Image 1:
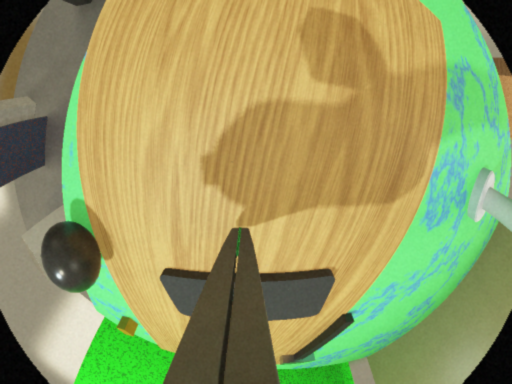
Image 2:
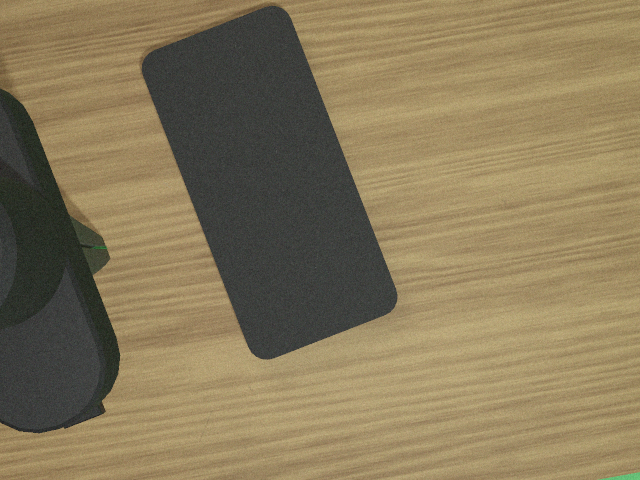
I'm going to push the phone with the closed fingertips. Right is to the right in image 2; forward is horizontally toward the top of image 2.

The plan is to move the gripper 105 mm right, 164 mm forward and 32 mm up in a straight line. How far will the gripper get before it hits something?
All the way
